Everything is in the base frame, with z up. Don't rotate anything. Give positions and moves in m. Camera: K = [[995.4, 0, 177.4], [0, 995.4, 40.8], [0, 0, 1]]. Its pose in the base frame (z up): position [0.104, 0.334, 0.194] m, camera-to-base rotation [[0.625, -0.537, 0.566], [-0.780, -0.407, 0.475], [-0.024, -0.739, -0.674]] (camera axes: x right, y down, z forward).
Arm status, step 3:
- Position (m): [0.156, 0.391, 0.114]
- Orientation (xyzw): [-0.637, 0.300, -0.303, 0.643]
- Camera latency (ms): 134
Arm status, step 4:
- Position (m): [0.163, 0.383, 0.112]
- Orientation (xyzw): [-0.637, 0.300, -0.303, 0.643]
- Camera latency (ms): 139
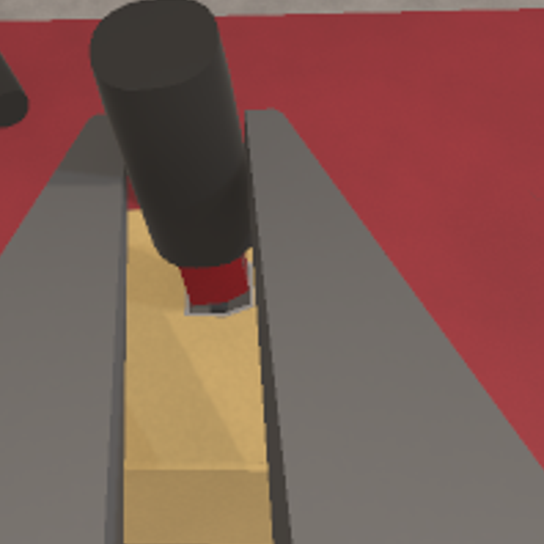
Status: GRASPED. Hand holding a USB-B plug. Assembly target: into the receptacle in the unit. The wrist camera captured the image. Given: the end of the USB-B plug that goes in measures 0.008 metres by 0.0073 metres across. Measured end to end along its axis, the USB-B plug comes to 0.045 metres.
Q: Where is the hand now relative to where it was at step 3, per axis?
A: [0.007, -0.008, -0.002]
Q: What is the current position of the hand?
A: [0.163, 0.383, 0.112]
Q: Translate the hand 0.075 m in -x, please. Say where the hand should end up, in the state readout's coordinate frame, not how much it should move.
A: [0.088, 0.383, 0.112]
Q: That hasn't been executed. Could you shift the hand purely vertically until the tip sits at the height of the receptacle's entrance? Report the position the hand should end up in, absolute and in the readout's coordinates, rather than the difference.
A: [0.163, 0.383, 0.110]
